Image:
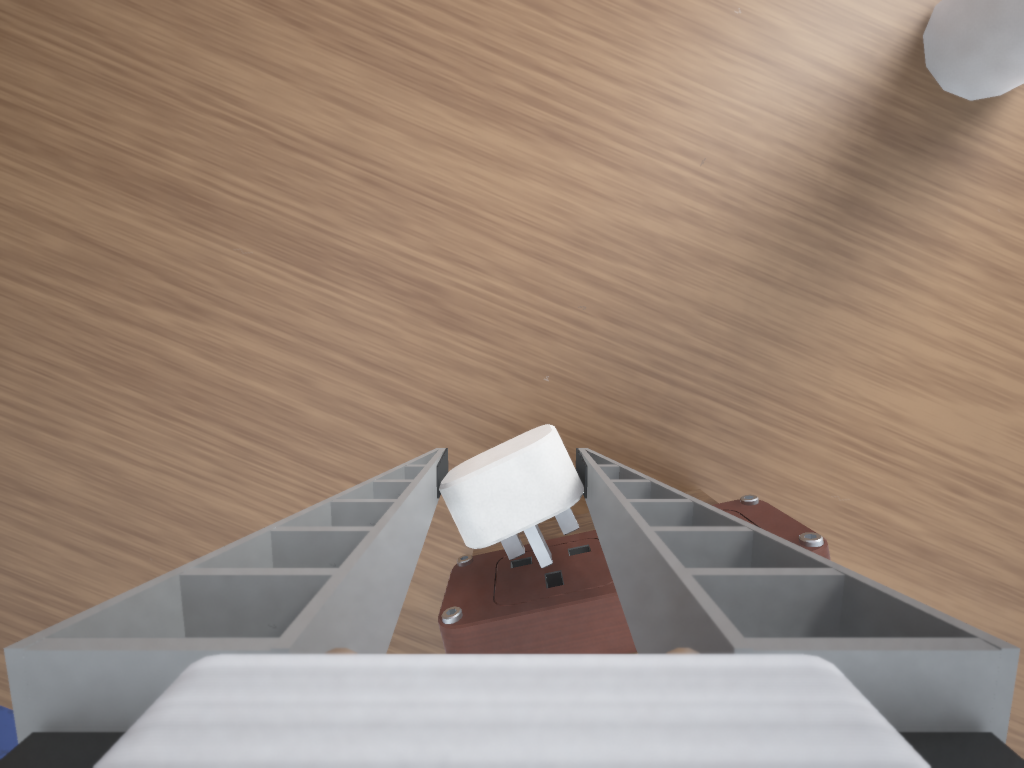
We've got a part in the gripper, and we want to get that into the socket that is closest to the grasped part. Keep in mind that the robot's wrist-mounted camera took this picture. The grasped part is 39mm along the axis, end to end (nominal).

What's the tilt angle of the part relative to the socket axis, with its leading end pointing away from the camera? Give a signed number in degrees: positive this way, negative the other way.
-4
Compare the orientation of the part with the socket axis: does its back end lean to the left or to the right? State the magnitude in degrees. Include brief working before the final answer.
Leading end at [546, 553]
30 mm back along its center line: [509, 476]
If it were straight, that would be at [527, 470]
The difference has a component of 19.4 px to the left
At about 2.88 px/mm, that's 19.4 / 2.88 = 6.7 mm
Its back end leans asin(6.7 / 30) = 13° that way, so its leading end points to the right
So: left, 13 degrees
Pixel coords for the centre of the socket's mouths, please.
[552, 568]
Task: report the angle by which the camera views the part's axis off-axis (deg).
69 degrees
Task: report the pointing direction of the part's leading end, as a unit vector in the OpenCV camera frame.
[0.43, 0.90, 0.01]
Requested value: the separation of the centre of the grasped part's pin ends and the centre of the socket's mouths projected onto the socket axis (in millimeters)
5.8 mm
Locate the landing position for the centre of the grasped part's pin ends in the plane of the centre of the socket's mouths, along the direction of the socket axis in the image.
[549, 568]
